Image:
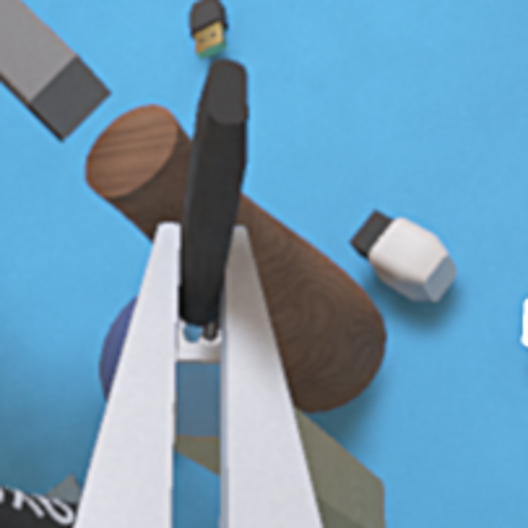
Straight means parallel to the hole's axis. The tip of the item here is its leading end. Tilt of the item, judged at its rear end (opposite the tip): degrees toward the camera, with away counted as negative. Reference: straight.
-4.4°
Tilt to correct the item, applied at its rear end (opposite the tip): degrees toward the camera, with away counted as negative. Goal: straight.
4.4°
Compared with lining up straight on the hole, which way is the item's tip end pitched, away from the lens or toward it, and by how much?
Toward the lens, 4.4°
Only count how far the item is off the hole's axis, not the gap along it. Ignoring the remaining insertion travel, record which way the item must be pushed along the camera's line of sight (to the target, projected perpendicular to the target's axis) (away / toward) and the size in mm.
Away, 4 mm
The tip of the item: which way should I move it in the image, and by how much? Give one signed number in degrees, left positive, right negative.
-3.3°
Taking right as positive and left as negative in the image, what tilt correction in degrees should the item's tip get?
3.3°
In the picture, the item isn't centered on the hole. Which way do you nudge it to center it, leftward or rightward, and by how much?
Rightward, 3 mm
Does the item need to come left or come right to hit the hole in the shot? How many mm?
Right, 3 mm
